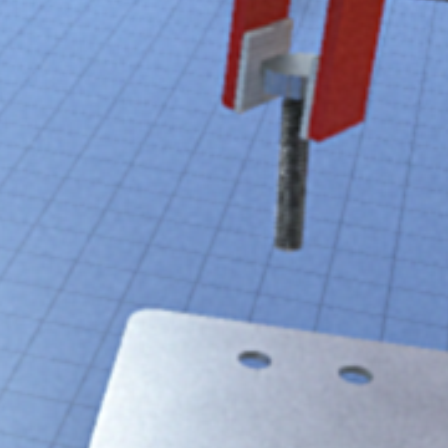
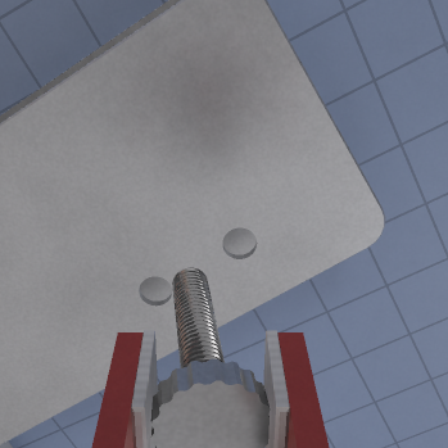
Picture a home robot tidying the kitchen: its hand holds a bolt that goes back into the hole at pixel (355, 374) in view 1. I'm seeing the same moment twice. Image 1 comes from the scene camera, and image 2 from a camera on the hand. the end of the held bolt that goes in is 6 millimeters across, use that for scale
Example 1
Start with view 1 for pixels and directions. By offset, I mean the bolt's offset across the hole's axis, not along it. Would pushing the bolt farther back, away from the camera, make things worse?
No
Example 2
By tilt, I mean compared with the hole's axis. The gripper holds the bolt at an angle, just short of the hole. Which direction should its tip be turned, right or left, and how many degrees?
Left, 5 degrees
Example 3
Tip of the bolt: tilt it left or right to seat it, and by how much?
Left by 5°
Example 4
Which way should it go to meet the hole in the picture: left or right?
Right
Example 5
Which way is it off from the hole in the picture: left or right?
Left
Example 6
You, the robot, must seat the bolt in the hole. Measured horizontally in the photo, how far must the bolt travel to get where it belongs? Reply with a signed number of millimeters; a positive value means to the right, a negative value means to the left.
+18.1 mm
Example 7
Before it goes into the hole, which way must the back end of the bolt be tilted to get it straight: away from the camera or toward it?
The back end must be tilted 3° toward the camera.
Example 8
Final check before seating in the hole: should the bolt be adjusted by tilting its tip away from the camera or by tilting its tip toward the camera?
It should be adjusted by tilting its tip 3° away from the camera.
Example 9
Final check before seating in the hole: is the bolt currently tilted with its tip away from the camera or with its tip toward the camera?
It is tilted with its tip 3° toward the camera.
